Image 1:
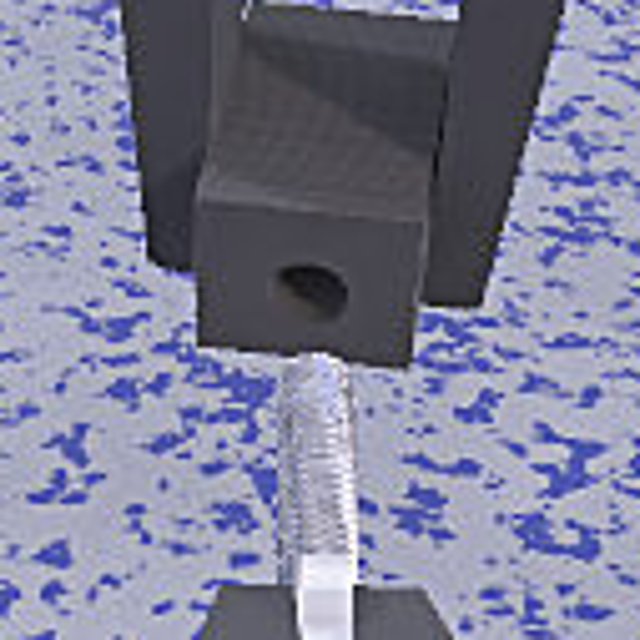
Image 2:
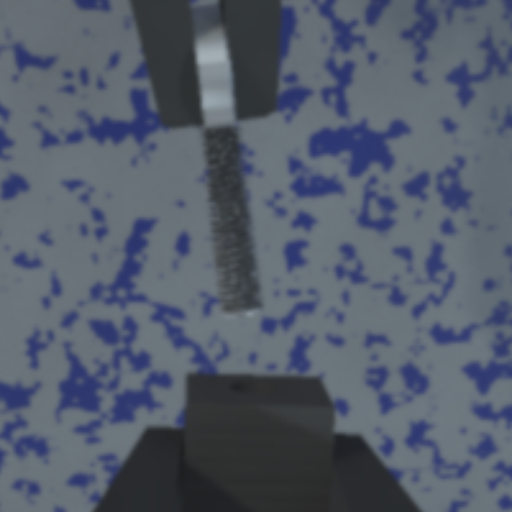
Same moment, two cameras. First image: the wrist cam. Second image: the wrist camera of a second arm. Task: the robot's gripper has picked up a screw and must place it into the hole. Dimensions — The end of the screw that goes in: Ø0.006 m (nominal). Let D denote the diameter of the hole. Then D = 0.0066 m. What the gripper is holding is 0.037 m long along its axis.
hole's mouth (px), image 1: (308,294)
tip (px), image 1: (315,379)
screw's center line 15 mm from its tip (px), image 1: (317,520)
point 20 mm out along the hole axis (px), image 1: (270,468)
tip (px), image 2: (241,312)
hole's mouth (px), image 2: (254,387)
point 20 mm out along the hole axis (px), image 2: (260,232)
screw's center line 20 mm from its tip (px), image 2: (222,153)
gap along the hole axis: 9.8 mm
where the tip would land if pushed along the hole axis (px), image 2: (238,387)
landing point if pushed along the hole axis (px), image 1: (332,297)
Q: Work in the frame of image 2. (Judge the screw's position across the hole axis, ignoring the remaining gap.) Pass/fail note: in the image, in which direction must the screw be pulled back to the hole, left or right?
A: Right
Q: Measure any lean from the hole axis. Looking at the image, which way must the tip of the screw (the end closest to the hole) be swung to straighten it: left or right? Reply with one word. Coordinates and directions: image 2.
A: left
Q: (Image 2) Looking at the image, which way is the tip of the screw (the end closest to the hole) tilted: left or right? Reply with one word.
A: right
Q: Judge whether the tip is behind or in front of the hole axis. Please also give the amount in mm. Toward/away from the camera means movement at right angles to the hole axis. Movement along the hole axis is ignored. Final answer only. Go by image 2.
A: 0.2 mm in front
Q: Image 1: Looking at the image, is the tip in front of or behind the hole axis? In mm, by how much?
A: 0.3 mm in front
